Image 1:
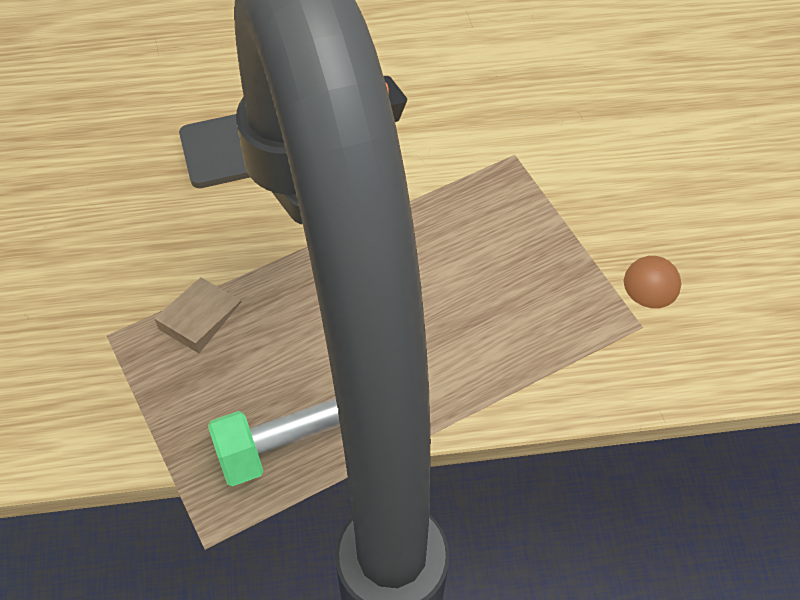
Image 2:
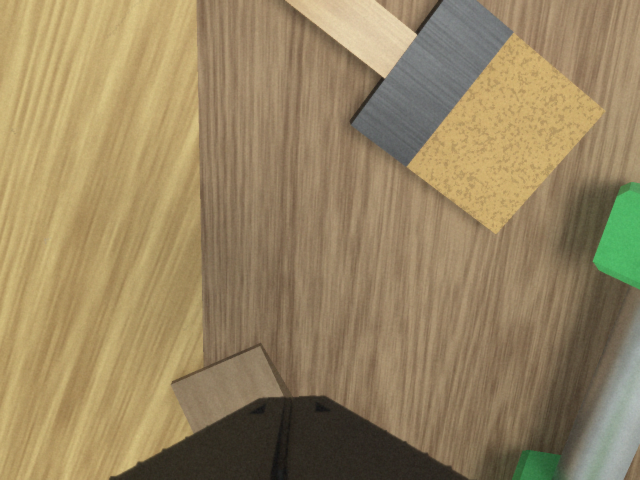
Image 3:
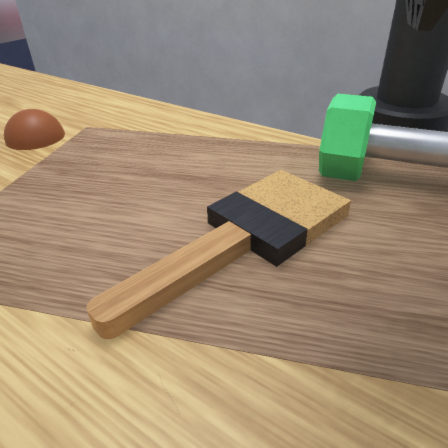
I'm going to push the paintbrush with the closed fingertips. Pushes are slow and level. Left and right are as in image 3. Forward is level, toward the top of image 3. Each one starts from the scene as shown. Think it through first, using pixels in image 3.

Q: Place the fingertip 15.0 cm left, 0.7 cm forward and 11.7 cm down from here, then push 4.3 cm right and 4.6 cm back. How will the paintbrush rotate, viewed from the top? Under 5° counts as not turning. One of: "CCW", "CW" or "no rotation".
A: Center of mass: (248, 230)
Path: (62, 279) to (127, 355)
Looking along the push, its line passes 10.0 cm right of the center of mass.
Pushing on the right turns it counterclockwise.
Answer: CCW

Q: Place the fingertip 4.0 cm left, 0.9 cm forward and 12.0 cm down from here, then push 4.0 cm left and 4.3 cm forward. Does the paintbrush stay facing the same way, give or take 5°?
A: Center of mass: (248, 230)
Path: (272, 278) to (200, 230)
Looking along the push, its line passes 1.9 cm left of the center of mass.
Pushing on the left turns it clockwise.
Answer: No.

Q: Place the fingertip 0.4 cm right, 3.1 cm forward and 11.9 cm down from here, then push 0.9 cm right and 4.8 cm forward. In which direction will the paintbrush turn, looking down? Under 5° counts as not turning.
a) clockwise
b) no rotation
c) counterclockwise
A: Center of mass: (248, 230)
Path: (346, 248) to (341, 201)
Looking along the push, its line passes 5.7 cm right of the center of mass.
Pushing on the right turns it counterclockwise.
Answer: c
